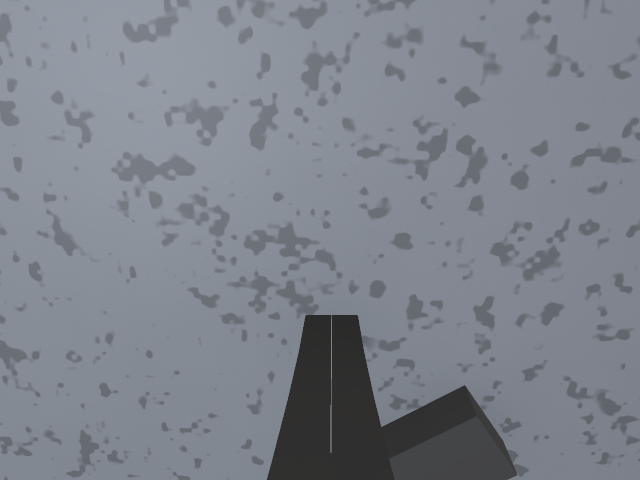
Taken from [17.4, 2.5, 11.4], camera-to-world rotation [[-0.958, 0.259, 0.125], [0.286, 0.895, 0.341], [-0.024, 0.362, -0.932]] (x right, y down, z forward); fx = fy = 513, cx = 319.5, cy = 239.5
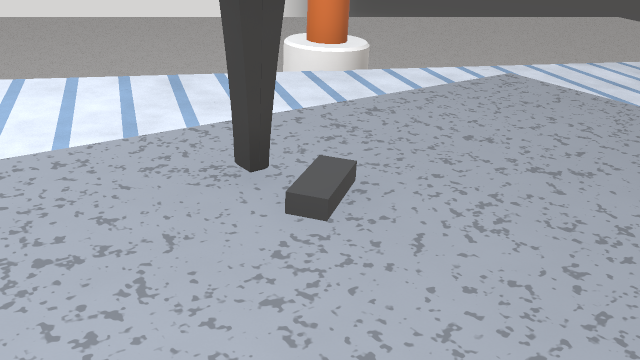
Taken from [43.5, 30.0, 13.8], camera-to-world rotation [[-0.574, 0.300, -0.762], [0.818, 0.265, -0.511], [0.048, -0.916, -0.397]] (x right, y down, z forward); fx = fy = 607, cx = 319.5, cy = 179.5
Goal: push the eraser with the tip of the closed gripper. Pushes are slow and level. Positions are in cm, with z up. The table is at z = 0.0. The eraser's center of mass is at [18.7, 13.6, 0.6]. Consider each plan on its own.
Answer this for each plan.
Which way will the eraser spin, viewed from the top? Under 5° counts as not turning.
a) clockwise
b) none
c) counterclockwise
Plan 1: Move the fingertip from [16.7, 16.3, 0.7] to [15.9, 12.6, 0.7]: c
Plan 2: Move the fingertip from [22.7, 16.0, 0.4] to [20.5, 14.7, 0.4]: b
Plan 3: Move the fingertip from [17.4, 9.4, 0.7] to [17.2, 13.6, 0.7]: a
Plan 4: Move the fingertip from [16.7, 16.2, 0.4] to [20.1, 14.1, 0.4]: a
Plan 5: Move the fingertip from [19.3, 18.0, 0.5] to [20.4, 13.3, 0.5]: a
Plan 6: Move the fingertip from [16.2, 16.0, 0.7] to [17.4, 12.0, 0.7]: c
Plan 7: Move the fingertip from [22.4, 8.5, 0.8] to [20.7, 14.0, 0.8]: c
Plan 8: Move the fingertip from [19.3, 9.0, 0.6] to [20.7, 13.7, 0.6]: c
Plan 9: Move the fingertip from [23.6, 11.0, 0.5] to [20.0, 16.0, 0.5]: c
